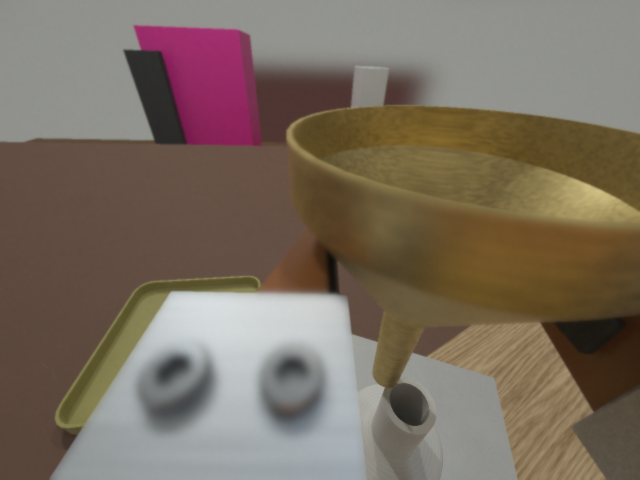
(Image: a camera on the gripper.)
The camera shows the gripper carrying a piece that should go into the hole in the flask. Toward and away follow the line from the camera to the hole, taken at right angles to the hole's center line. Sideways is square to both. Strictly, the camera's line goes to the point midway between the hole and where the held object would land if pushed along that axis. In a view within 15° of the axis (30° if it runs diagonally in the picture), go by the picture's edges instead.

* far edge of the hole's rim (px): (415,386)
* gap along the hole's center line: 2.8 mm
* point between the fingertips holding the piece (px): (413,234)
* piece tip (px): (385,374)

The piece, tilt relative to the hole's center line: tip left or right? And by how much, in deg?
1° right

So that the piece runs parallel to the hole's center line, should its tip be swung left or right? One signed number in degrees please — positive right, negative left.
-1
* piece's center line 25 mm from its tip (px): (399,332)
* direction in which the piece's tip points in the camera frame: [-0.01, 0.81, 0.59]
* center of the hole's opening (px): (409,403)
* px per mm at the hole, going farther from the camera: 2.8
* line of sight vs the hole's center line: 28°

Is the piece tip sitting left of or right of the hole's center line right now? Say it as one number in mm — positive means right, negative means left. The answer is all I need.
-10.4
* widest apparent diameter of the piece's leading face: 29 px
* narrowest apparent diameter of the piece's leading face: 24 px

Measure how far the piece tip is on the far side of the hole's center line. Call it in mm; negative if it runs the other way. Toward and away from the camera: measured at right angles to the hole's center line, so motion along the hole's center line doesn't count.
2.6

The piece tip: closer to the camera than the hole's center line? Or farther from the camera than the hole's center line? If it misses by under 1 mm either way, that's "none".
farther
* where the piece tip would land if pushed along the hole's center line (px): (384,377)
